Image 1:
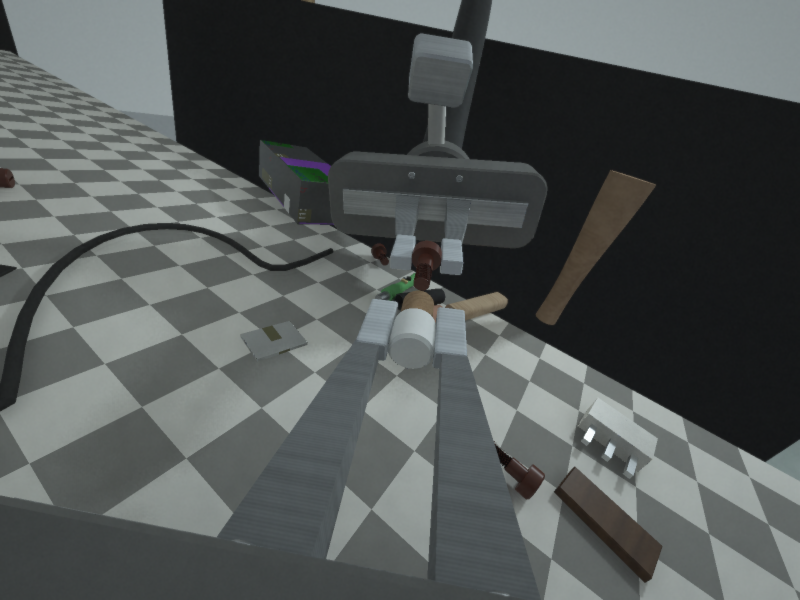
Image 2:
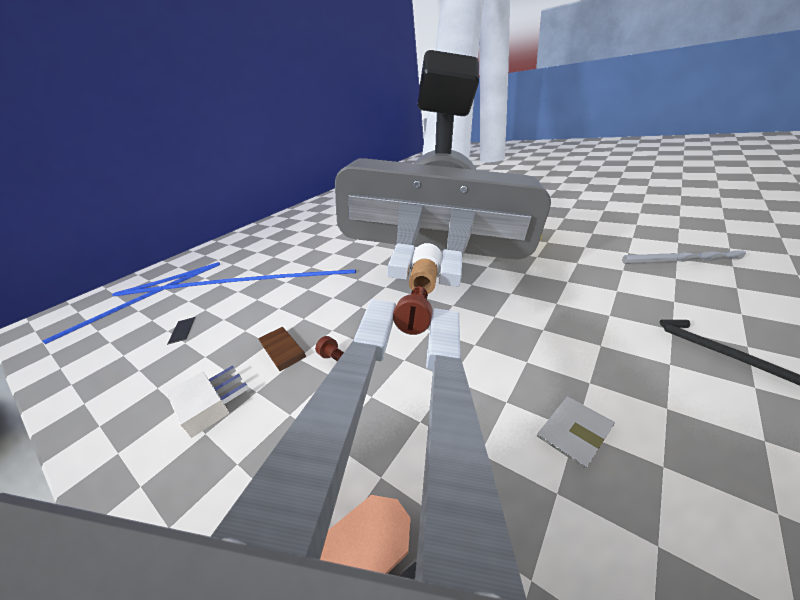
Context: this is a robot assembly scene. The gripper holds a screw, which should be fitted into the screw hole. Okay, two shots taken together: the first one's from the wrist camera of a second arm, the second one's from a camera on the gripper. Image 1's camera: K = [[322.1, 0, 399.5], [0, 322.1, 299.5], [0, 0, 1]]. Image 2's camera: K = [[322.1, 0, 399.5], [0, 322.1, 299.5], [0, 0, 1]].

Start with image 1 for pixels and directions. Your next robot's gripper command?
Tilt the screw's rear end 11.2° farther from the camera, pivoting on its tip. Move the screw 0.2 cm farther from the camera. Then slide it straight in.
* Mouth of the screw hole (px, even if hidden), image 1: (418, 303)
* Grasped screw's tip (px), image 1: (421, 284)
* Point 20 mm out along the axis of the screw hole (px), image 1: (422, 282)
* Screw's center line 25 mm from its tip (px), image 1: (427, 254)
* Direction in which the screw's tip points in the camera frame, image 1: [-0.17, 0.67, -0.72]
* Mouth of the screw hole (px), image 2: (422, 283)
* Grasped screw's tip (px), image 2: (419, 294)
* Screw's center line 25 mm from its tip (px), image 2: (412, 316)
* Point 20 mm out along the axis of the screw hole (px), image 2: (417, 305)
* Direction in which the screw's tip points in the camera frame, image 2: [0.17, -0.37, 0.91]
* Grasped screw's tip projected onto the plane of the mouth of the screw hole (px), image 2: (422, 280)
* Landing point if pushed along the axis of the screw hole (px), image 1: (418, 299)
